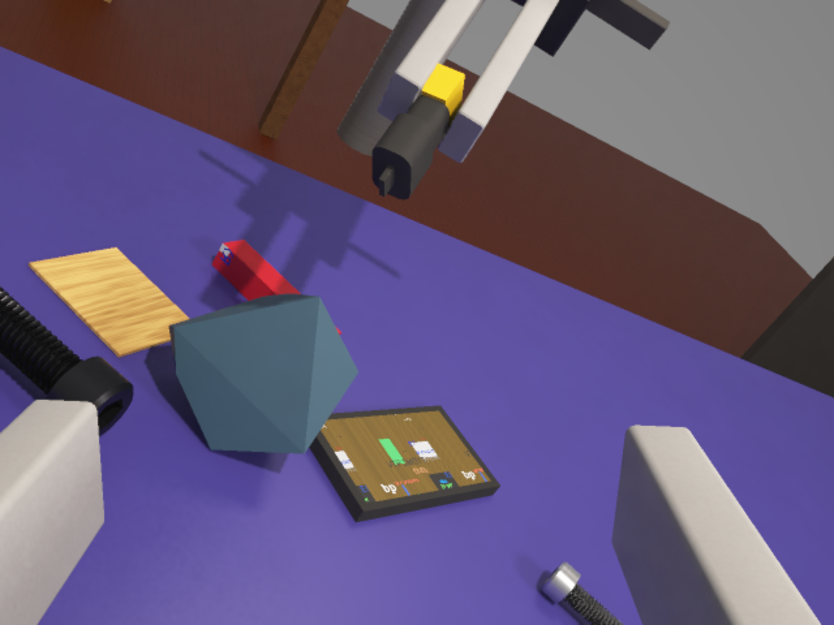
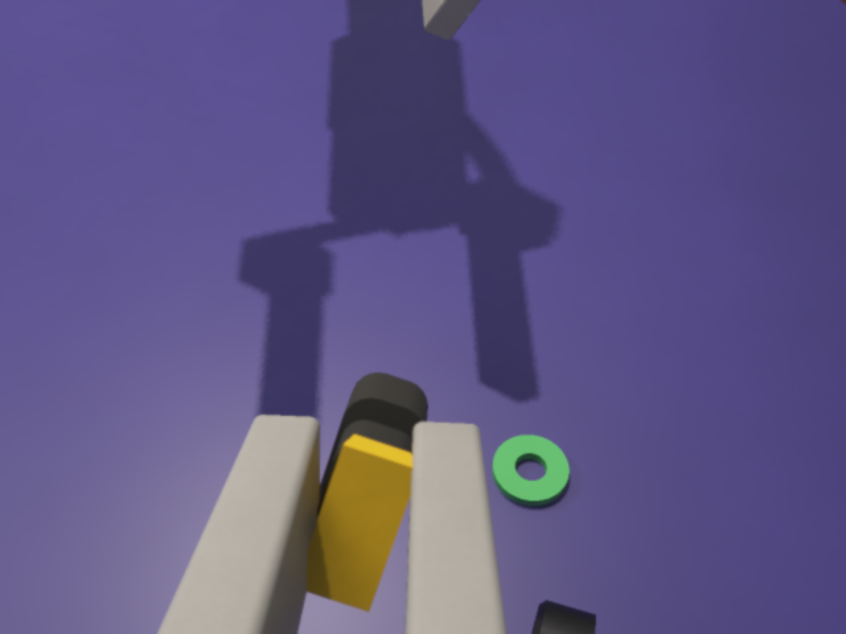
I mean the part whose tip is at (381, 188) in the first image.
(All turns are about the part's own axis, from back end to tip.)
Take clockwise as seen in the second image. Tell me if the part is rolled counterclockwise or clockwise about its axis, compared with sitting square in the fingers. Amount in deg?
clockwise, 16°
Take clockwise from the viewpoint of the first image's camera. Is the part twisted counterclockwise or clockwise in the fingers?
counterclockwise
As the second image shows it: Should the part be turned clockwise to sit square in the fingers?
no
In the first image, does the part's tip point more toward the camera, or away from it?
toward
